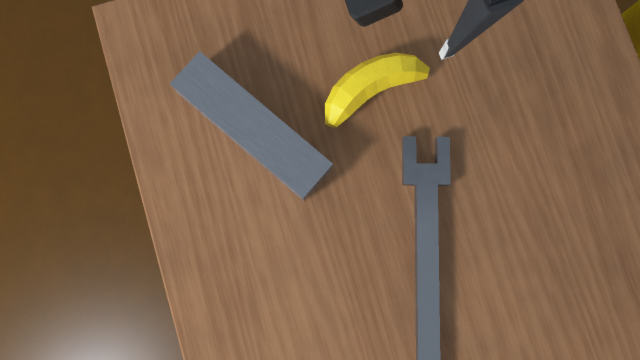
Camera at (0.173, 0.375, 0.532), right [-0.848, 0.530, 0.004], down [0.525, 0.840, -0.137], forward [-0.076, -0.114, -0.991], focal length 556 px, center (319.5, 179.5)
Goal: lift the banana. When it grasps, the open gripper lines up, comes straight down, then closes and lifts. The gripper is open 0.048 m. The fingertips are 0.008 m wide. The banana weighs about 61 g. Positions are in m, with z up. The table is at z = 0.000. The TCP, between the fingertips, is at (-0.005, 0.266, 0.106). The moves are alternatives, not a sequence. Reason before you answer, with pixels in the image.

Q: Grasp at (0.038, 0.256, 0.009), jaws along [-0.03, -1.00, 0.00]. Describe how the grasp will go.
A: Open fingertips: (358, 58) and (383, 99)
Their height above the table: 0.009 m
Way in: clear.
The fingers overlap it by 0.020 m from their tips.
Width at the pads: 0.033 m
Once gripped, the pads press on it head-on.
Weight: about 61 g
Center of mass: (372, 81), 0.005 m horizontally from the middle of where it's gripped
The pads can hold that.
Answer: It's held firmly, and lifts cleanly.

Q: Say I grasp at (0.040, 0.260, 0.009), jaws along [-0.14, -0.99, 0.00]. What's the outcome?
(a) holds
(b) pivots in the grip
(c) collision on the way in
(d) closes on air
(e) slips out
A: Open fingertips: (361, 60) and (381, 104)
Their height above the table: 0.009 m
Way in: clear.
The fingers overlap it by 0.020 m from their tips.
Width at the pads: 0.034 m
Once gripped, the pads press on it about 5° from head-on.
Weight: about 61 g
Center of mass: (372, 81), 0.005 m horizontally from the middle of where it's gripped
The pads can hold that.
Answer: a
